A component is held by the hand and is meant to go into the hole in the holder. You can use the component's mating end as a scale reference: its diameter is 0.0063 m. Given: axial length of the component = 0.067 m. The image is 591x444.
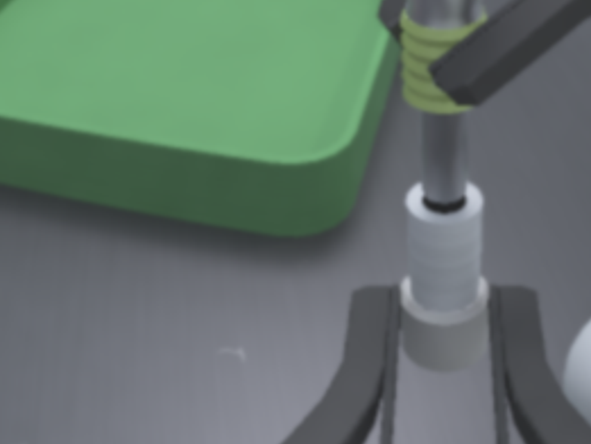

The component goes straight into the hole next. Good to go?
Yes. It's lined up and straight, so slide it straight in.
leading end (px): [444, 189]
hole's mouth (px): [444, 200]
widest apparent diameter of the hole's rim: 46 px
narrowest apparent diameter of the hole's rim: 29 px
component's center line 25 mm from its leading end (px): [444, 30]
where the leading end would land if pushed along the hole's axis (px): [444, 199]
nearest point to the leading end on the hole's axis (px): [444, 189]
